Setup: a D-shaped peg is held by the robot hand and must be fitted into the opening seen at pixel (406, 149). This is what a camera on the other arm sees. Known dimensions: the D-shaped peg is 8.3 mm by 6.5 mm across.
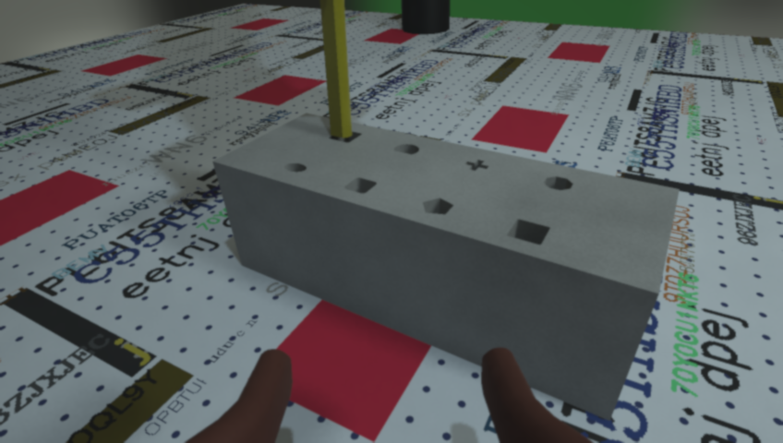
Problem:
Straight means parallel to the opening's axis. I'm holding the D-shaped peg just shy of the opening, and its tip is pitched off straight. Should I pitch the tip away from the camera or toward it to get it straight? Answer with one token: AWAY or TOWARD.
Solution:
AWAY
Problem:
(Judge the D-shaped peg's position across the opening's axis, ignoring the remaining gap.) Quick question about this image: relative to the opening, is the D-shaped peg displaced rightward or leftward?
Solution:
It's displaced leftward.
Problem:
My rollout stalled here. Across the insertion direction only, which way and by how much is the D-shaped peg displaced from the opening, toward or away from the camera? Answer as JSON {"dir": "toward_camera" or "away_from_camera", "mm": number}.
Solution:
{"dir": "away_from_camera", "mm": 14.3}
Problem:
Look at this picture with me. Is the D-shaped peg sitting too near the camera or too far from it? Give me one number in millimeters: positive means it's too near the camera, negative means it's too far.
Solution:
-14.3 mm
